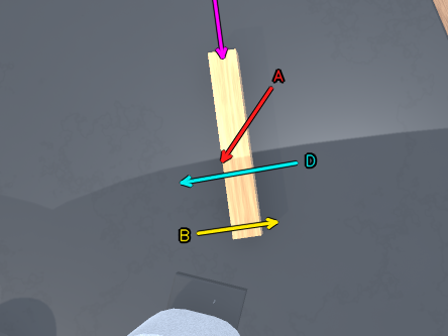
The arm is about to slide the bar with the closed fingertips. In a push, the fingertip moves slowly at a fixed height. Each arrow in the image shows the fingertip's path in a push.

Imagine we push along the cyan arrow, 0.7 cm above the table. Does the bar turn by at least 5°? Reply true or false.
true
